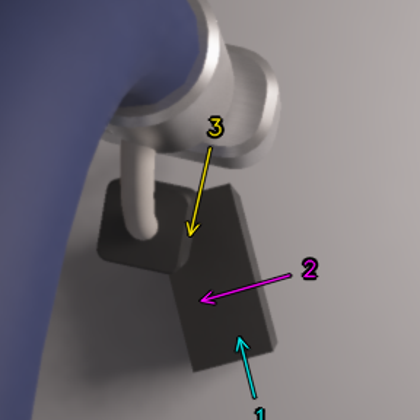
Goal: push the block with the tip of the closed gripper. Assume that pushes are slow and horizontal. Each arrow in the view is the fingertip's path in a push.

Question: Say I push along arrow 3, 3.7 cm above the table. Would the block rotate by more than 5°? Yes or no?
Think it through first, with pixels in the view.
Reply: The push goes from (210, 147) to (190, 234).
In the view, it goes mostly down.
The center of mass is at (218, 277).
The push's line passes left of the center of mass.
Pushing down, left of the center of mass, turns it counterclockwise.
Answer: Yes
